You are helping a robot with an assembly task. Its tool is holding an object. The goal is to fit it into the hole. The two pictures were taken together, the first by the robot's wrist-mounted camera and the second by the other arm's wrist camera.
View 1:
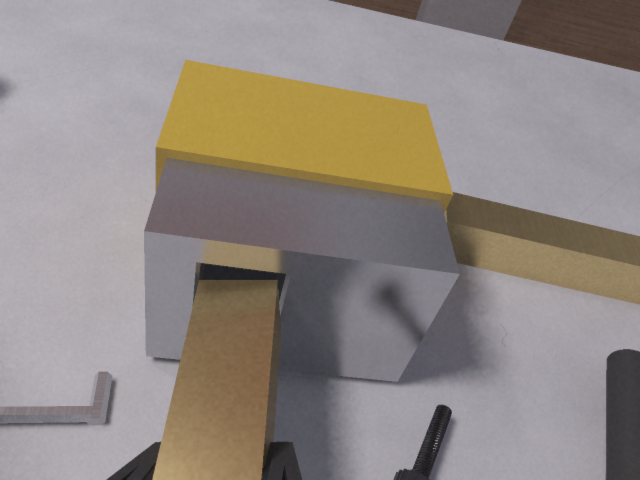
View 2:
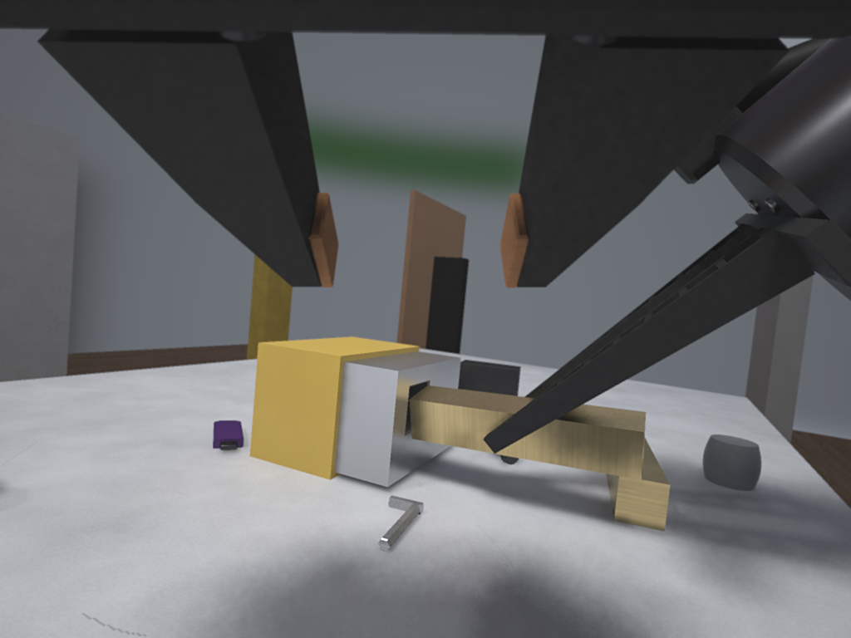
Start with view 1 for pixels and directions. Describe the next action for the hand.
Tilt the object's back end 3° away from the camera, pivoting on its tip. Twist it 12° clockwise, as seen from its back end. Shift the object 1.0 mm left and 2.2 mm towards the camera. Then guide it straight in.
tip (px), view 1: [241, 306]
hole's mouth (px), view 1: [239, 298]
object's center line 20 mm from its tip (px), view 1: [232, 370]
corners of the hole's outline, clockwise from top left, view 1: [200, 265], [286, 276], [273, 327], [195, 318]
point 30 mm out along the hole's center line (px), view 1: [226, 403]
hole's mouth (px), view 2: [418, 406]
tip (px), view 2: [420, 411]
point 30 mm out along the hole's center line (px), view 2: [477, 418]
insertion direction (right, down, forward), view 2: [-0.91, -0.11, 0.41]
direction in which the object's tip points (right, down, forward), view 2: [-0.90, -0.05, 0.44]
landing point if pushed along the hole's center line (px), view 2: [418, 410]
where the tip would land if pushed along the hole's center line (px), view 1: [242, 303]
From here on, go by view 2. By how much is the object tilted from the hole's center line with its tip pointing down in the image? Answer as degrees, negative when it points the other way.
3
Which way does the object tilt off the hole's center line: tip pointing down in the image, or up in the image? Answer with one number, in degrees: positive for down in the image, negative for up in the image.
3
